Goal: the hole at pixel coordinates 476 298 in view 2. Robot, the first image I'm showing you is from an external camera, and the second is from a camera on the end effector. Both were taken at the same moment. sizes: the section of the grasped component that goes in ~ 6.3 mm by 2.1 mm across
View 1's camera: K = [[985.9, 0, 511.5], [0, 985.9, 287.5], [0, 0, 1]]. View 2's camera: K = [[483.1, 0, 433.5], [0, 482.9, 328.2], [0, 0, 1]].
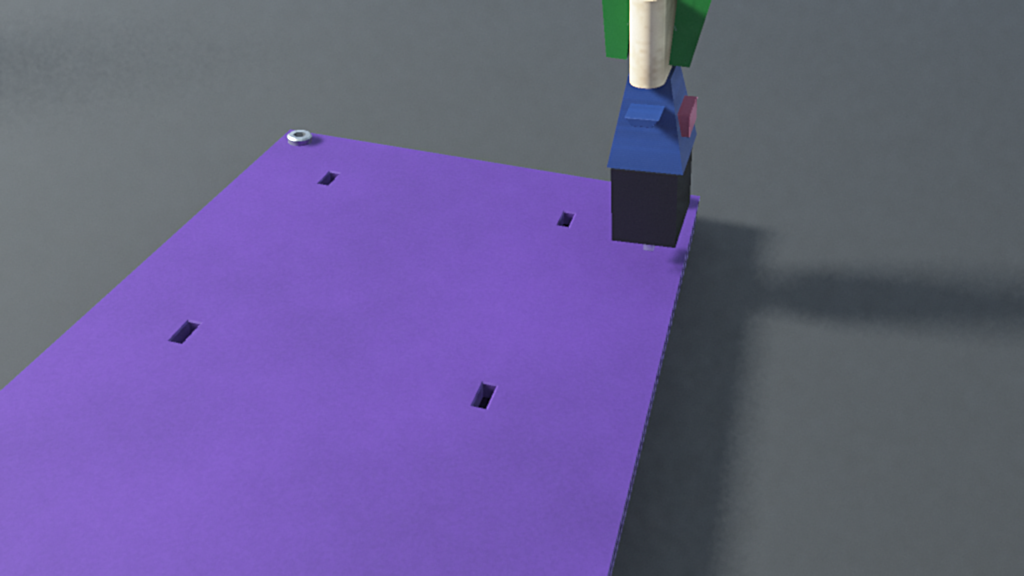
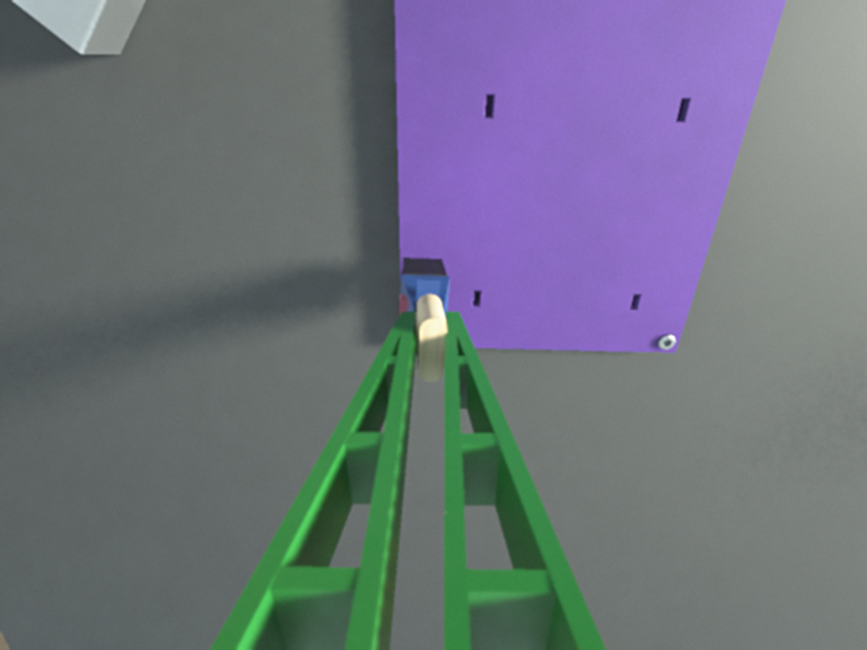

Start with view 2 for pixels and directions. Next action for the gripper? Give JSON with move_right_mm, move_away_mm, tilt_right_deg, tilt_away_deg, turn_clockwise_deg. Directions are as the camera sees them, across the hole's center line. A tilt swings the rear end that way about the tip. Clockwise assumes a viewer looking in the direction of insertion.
{"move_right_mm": 20.7, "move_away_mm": 10.9, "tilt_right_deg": -6, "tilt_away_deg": 5, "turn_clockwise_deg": -3}
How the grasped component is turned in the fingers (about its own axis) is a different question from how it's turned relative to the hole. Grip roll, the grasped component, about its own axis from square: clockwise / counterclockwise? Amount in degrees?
clockwise, 4°
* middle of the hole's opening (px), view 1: [566, 218]
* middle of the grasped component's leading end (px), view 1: [651, 243]
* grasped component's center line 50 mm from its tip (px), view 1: [654, 27]
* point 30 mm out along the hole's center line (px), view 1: [576, 99]
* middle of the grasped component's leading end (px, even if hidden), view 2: [420, 277]
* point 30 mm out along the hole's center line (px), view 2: [481, 339]
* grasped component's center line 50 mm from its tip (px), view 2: [429, 336]
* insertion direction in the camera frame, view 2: [0.02, -0.50, 0.87]
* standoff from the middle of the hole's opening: 3.4 mm
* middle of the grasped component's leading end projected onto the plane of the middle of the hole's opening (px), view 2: [421, 273]
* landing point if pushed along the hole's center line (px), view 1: [649, 256]
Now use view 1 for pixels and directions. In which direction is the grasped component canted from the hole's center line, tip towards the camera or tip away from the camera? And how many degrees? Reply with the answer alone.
away, 4°
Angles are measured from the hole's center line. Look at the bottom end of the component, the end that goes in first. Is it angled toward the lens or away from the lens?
away
